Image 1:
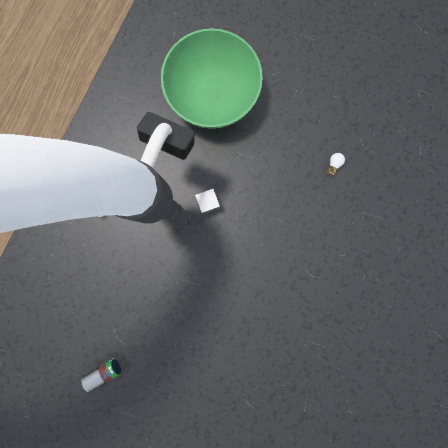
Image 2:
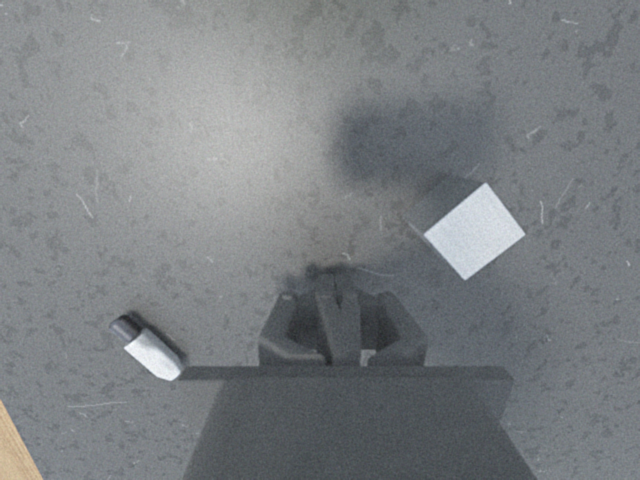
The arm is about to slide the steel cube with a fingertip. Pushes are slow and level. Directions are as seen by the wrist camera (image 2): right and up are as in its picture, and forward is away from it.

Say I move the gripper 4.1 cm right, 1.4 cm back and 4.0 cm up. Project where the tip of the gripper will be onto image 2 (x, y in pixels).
(425, 210)

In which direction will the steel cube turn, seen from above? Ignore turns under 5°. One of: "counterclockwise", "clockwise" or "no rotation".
clockwise
